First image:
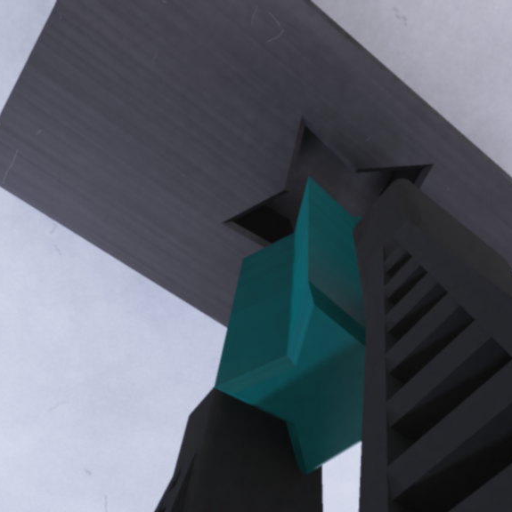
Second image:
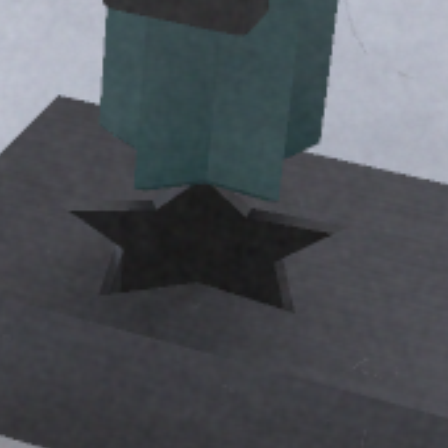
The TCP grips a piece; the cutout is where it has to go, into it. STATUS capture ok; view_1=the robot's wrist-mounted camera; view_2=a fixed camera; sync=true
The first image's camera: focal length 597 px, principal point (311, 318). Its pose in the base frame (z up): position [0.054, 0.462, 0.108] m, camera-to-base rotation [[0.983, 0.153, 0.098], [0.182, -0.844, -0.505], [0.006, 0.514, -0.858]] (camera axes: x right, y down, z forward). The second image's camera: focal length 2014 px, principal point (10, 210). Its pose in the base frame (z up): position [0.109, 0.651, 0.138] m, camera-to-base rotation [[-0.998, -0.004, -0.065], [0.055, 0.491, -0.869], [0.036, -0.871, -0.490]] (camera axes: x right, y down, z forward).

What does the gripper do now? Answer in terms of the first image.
It's lined up and straight, so slide it straight in.
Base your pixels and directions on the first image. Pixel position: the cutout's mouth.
(334, 226)
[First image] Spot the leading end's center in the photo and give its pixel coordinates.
(333, 258)
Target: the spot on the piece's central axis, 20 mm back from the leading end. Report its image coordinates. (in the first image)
(338, 318)
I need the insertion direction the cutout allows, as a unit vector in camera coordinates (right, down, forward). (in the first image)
[-0.01, -0.51, 0.86]
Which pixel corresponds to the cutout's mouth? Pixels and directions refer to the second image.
(199, 237)
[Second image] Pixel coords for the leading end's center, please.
(207, 158)
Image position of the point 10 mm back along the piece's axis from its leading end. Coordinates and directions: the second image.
(214, 89)
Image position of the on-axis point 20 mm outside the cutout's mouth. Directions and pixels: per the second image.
(212, 103)
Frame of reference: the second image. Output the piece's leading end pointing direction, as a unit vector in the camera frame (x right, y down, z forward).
[-0.04, 0.87, 0.48]
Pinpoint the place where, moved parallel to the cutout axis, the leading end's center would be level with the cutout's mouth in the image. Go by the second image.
(200, 233)
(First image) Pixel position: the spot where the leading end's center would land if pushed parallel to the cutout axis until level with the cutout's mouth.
(331, 232)
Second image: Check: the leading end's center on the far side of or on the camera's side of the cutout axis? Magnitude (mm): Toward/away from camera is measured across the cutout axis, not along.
1 mm to the far side
